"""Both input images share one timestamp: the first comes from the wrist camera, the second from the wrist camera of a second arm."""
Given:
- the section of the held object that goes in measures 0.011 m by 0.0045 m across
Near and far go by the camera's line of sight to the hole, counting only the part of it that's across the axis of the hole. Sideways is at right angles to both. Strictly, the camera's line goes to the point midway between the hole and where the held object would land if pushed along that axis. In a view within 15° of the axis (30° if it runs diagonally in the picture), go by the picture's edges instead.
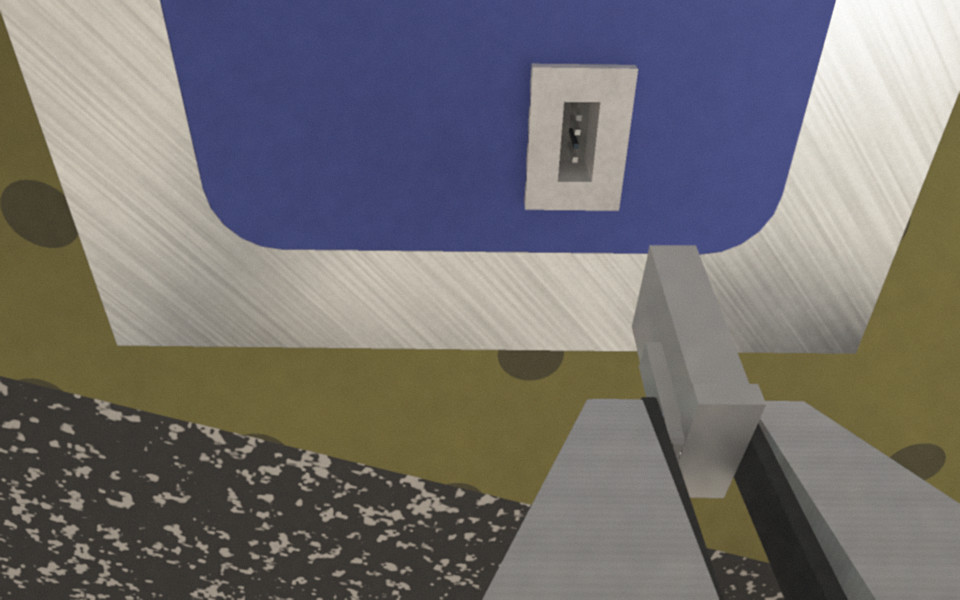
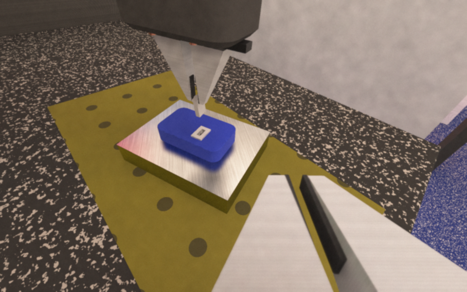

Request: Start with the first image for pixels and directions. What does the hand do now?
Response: Swing the held object's back end 4° right and 8° closer to the camera, pivoting on its leading end. Shift the held object 3.1 mm left and 6.1 mm closer to the camera. Then slide it straight in.

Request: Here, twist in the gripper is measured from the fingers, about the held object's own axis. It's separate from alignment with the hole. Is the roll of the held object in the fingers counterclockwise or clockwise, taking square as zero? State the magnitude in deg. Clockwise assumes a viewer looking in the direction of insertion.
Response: 0°

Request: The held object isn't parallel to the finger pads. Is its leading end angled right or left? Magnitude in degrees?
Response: 0°

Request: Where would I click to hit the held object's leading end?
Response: (661, 286)

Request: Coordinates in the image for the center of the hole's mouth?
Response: (578, 143)

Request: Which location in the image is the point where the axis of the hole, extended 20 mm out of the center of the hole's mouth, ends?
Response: (599, 205)

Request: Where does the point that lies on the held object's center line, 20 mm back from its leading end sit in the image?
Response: (710, 447)

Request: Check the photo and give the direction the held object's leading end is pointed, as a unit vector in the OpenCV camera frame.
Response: [0.00, -0.67, 0.75]

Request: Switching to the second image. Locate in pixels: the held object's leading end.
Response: (201, 113)

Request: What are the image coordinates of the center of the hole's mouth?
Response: (201, 132)

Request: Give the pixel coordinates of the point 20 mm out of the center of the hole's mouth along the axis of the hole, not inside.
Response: (199, 118)

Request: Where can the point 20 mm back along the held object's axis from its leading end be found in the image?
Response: (197, 97)

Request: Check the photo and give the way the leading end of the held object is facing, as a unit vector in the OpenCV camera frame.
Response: [0.02, 0.61, 0.79]

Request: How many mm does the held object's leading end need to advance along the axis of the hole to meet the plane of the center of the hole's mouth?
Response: 30.2 mm

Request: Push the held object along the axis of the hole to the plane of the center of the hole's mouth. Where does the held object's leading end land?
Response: (202, 136)

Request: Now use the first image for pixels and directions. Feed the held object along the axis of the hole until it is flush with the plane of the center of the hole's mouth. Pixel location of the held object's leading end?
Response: (613, 172)

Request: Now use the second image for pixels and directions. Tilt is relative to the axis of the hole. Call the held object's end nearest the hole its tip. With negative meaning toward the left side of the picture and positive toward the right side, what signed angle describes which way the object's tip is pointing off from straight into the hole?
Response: +5°

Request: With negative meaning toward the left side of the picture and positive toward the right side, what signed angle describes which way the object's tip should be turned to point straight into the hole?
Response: -5°
